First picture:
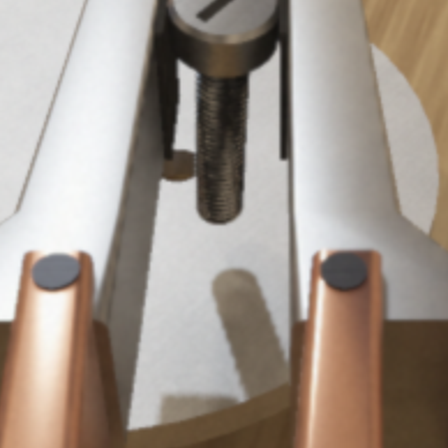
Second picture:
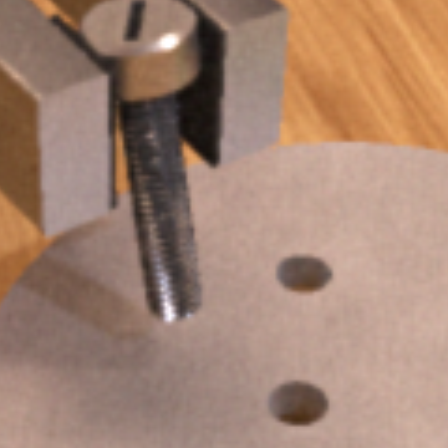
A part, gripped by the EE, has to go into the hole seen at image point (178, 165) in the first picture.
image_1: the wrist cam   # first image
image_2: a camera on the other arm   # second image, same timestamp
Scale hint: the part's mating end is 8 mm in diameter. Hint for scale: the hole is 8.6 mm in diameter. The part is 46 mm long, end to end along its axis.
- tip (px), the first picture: (219, 206)
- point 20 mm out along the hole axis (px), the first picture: (172, 81)
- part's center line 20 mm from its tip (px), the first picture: (221, 126)
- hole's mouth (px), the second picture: (298, 403)
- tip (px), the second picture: (175, 305)
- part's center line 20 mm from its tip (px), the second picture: (158, 189)
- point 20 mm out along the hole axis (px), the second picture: (304, 299)
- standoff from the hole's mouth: 9.0 mm
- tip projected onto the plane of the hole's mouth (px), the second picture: (175, 350)
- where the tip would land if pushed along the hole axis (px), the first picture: (220, 243)
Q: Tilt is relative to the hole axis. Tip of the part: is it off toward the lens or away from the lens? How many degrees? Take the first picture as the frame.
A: Away from the lens, 7.2°
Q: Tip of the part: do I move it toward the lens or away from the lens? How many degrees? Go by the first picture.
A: Toward the lens, 7.2°
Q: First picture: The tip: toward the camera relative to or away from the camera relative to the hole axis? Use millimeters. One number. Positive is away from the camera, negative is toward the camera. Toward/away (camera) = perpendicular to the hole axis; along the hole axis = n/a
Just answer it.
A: -19.1
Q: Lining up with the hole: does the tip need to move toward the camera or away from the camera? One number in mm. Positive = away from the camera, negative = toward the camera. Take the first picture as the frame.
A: 19.1
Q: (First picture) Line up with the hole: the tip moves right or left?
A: left
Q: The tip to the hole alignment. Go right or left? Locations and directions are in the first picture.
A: left
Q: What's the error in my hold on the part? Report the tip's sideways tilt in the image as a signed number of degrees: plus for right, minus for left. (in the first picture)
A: -2.0°
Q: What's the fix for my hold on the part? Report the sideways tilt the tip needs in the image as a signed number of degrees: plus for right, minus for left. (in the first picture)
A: 2.0°
